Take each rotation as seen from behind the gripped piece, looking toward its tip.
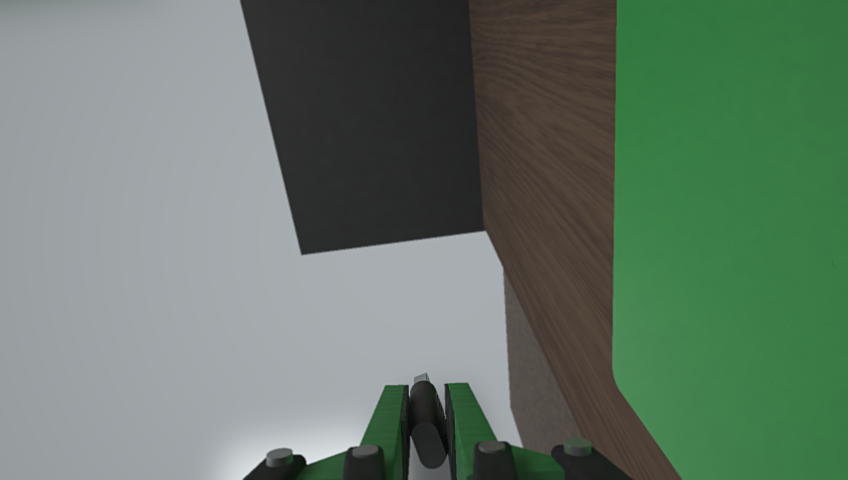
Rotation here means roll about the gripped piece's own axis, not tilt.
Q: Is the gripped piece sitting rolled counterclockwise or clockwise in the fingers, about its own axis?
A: counterclockwise
